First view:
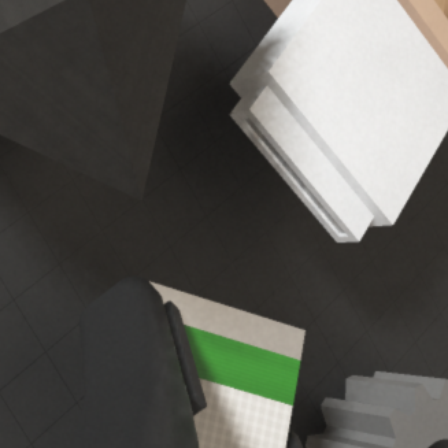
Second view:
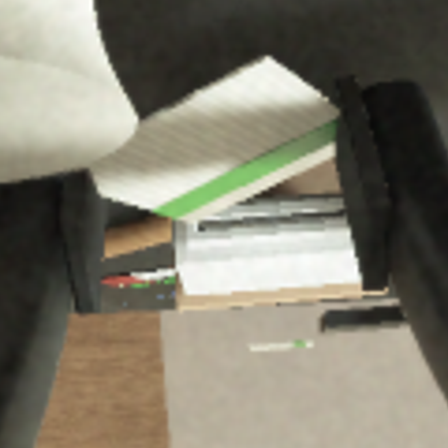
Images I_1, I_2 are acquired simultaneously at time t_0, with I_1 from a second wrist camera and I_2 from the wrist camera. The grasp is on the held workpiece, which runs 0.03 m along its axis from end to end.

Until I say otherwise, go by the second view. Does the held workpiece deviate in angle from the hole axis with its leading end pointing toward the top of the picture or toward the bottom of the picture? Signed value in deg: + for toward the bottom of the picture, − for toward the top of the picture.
-4

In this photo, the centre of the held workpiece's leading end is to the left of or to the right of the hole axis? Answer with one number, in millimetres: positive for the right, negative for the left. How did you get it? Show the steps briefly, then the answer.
Leading end at (280, 178), hole at (288, 217)
Gap along the axis ≈ 22.1 mm
Pushed straight in, it lands at (275, 221)
Its miss has a component of 13.4 px to the left
Scale that way ≈ 7.76 px/mm
Offset = 13.4 / 7.76 = 1.7 mm
So: -1.7

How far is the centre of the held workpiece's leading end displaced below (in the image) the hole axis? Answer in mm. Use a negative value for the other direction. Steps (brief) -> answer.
Leading end at (280, 178), hole at (288, 217)
Gap along the axis ≈ 22.1 mm
Pushed straight in, it lands at (275, 221)
Its miss has a component of 4.6 px toward the bottom of the picture
Scale that way ≈ 7.58 px/mm
Offset = 4.6 / 7.58 = 0.6 mm
So: 0.6

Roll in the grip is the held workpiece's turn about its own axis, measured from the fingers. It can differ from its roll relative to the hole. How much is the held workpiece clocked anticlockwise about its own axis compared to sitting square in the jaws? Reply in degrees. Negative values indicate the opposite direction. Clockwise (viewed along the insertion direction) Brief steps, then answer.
Across its leading end, its midline runs from (194, 220) to (371, 134)
Square in the fingers, that would run from (189, 194) to (378, 161)
So it's rolled about 16° anticlockwise
So: 16

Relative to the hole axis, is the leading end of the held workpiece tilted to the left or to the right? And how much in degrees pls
24° right

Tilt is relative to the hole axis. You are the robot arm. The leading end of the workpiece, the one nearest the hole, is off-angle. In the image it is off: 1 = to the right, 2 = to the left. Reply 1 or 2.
1

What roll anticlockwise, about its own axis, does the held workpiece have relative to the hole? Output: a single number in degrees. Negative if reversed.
15

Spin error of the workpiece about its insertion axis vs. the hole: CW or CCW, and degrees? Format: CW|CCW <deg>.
CCW 15
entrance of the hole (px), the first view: (295, 178)
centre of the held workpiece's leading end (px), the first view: (226, 306)
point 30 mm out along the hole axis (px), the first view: (185, 344)
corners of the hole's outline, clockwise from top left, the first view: (243, 120), (248, 119), (345, 234), (339, 235)
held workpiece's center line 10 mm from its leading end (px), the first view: (212, 382)
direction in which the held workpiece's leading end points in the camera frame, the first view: [0.25, -0.92, 0.30]
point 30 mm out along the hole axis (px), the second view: (300, 153)
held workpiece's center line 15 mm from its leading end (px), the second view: (222, 152)
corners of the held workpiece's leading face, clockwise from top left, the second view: (194, 217), (370, 132), (372, 137), (195, 222)
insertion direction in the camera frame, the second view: [-0.08, 0.24, 0.97]
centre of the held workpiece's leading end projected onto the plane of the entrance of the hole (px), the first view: (304, 187)

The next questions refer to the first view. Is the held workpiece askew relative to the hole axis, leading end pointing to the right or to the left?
left

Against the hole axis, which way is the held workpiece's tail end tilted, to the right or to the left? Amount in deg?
21° right
